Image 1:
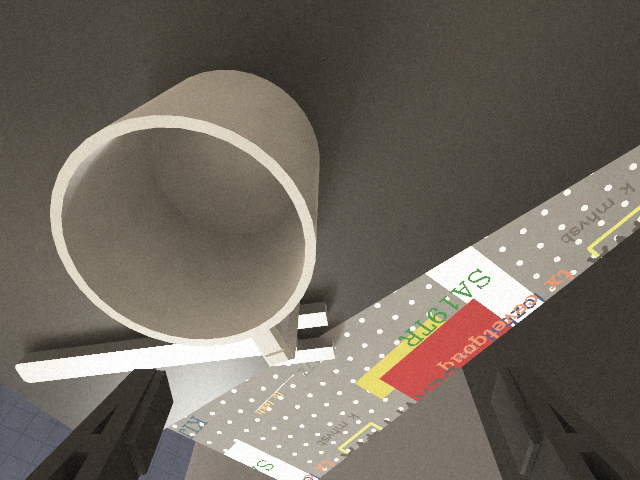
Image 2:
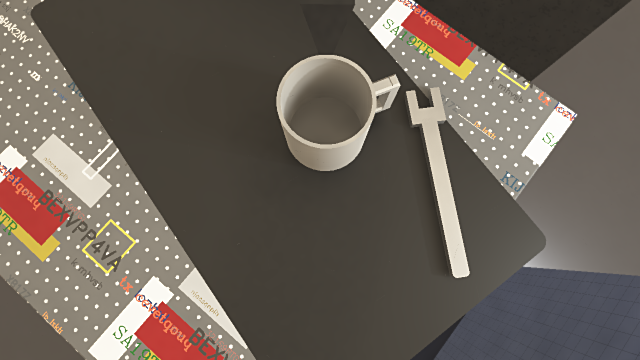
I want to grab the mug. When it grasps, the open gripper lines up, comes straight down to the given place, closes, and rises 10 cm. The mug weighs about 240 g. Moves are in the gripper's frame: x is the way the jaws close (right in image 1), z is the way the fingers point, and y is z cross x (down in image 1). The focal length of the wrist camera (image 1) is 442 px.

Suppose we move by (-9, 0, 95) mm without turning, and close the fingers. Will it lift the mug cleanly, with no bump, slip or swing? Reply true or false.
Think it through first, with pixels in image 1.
Open fingertips: (223, 199) and (392, 197)
Their height above the table: 52 mm
Way in: clear.
The fingers overlap it by 35 mm from their tips.
Width at the pads: 3 mm
Once gripped, the pads press on it head-on.
Weight: about 240 g
Center of mass: (224, 199), 40 mm horizontally from the middle of where it's gripped
The pads can hold that.
Answer: true

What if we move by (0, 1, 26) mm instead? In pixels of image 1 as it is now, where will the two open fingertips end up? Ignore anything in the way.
(201, 311) and (459, 309)

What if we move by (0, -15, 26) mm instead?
(192, 261) and (468, 258)
